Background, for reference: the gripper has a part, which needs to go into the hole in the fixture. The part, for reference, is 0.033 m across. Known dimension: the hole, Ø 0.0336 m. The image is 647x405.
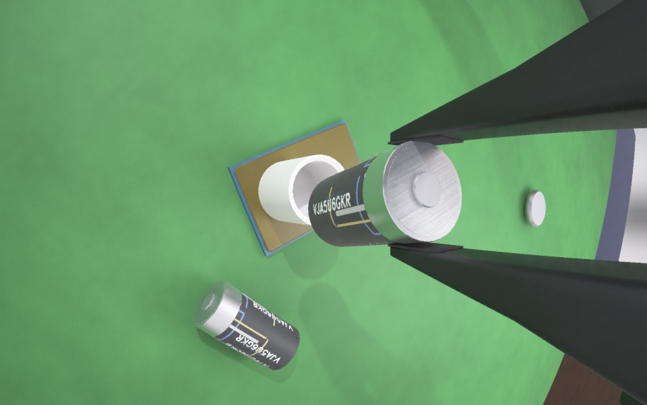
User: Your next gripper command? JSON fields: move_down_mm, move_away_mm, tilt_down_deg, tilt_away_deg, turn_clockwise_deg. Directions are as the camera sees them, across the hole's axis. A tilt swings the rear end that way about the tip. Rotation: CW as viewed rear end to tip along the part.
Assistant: {"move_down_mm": -10.1, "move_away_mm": 10.5, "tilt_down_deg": 8, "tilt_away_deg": 7, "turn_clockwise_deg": 0}

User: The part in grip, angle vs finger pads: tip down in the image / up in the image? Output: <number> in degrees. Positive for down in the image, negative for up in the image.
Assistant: 8.6

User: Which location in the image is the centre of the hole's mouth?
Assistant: (321, 190)

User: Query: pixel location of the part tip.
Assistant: (341, 211)

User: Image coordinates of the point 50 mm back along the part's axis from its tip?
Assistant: (406, 195)

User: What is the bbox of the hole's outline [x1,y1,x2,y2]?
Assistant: [294, 160, 345, 220]

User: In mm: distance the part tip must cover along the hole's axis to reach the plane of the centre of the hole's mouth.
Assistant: 36.0 mm

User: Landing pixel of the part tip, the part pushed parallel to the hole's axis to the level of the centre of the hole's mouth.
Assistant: (304, 208)

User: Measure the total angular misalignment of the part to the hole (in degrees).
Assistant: 11.2°
